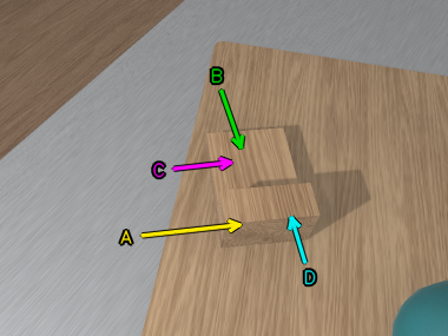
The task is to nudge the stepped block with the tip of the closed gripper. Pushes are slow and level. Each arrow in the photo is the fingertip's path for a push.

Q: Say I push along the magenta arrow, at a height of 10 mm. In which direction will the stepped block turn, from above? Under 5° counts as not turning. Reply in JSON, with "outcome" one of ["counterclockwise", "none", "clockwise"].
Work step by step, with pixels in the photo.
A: The push goes from (174, 168) to (230, 162).
In the photo, it goes mostly right.
The center of mass is at (257, 192).
The push's line passes above the center of mass.
Pushing right, above the center of mass, turns it clockwise.
Answer: {"outcome": "clockwise"}
